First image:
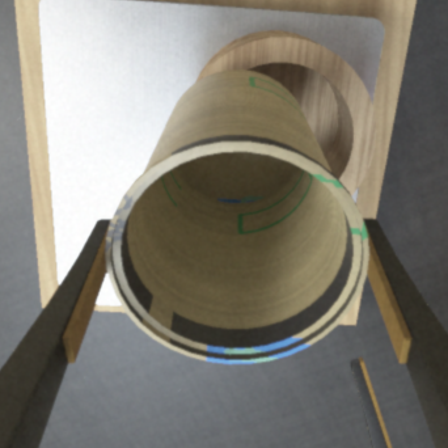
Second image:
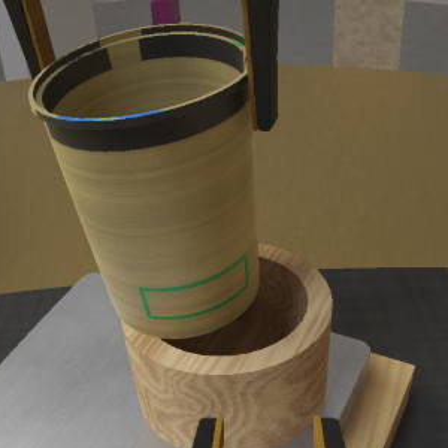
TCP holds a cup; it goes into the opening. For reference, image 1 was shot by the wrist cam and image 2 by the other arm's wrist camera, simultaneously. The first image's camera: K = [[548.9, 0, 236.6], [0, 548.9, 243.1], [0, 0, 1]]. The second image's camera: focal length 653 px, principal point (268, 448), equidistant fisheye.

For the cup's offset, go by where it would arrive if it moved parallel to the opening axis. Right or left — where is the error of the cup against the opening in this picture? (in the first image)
Left

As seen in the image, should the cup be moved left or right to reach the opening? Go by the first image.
Right

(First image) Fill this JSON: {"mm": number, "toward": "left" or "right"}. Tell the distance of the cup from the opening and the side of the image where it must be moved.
{"mm": 12.5, "toward": "right"}

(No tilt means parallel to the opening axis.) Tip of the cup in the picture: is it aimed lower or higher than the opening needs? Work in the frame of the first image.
higher

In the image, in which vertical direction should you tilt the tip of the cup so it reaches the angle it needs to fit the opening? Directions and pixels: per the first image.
Down

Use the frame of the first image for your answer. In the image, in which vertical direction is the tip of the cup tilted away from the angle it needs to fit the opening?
Up
